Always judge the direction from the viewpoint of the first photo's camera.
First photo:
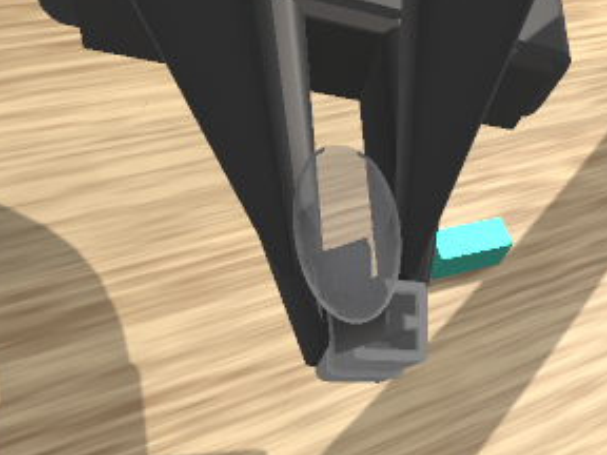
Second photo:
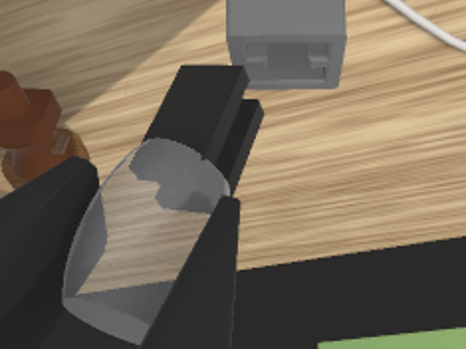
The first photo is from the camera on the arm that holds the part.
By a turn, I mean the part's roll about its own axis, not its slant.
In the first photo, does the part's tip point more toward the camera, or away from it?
Away
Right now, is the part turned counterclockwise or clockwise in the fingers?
Counterclockwise
